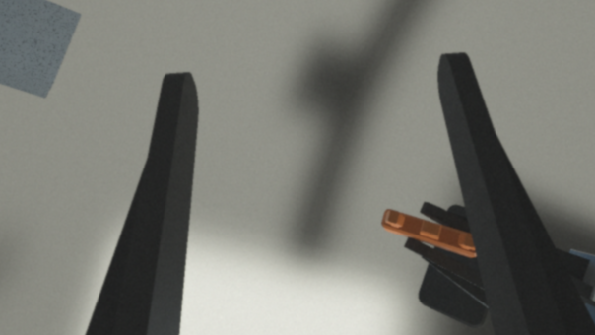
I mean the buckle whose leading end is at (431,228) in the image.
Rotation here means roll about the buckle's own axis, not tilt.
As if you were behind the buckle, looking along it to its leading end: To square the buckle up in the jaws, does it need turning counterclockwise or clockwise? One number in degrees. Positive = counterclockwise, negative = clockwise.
9
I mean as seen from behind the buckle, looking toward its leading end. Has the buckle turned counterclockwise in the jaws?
no
